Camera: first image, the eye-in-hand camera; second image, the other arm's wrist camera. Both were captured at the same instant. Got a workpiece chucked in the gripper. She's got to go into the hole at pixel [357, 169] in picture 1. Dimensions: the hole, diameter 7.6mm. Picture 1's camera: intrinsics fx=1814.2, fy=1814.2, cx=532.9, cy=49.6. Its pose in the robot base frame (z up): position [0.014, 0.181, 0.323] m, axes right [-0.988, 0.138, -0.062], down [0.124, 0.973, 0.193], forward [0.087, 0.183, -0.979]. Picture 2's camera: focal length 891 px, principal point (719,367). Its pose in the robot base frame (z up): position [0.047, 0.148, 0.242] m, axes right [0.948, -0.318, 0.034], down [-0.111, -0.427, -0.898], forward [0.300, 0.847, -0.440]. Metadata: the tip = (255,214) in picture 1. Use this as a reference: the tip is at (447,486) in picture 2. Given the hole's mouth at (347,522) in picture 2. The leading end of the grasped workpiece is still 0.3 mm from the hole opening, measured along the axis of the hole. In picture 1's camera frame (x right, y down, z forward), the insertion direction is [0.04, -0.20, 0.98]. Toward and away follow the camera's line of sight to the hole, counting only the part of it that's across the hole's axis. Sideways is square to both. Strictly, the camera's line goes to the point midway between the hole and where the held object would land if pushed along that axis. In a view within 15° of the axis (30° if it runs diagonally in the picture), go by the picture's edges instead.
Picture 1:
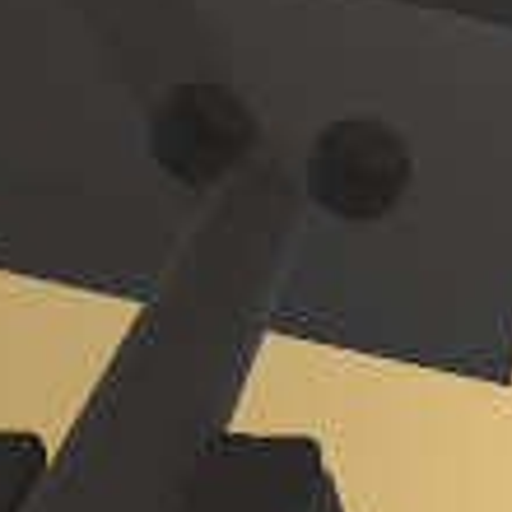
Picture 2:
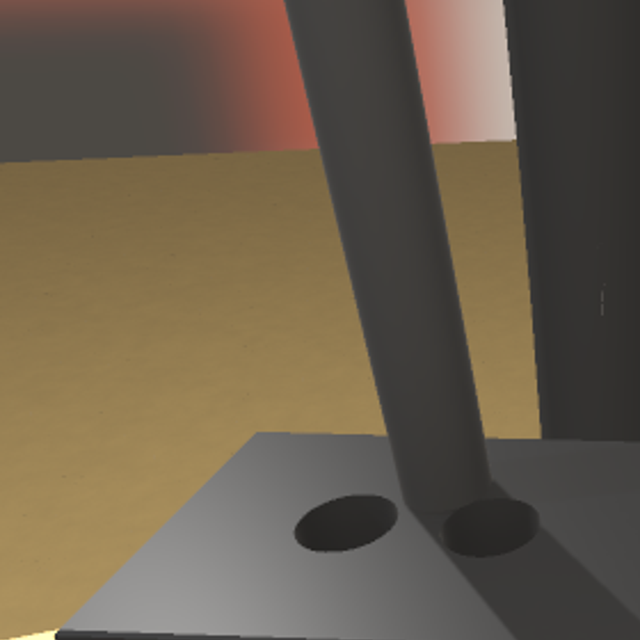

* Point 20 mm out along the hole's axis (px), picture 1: (313,257)
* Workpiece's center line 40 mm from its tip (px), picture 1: (142,448)
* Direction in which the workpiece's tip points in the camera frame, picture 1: [-0.01, -0.20, 0.98]
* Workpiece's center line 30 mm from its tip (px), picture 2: (369,112)
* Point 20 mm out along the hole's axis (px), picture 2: (295,278)
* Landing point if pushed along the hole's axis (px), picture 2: (448,489)
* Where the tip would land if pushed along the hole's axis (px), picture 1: (256,213)

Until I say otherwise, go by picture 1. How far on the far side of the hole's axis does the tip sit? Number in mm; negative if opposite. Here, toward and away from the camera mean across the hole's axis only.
6

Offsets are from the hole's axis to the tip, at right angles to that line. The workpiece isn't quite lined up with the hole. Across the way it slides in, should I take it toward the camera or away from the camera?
toward

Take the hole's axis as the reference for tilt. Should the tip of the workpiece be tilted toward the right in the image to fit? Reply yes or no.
yes

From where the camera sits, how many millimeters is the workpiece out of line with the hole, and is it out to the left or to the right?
5 mm, to the left

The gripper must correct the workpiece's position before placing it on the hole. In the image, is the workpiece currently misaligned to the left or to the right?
To the left

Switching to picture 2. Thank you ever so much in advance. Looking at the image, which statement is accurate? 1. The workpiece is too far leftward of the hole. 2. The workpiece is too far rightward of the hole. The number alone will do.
2

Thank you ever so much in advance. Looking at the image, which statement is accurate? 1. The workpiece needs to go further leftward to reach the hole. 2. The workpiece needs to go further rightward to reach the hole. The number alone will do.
1
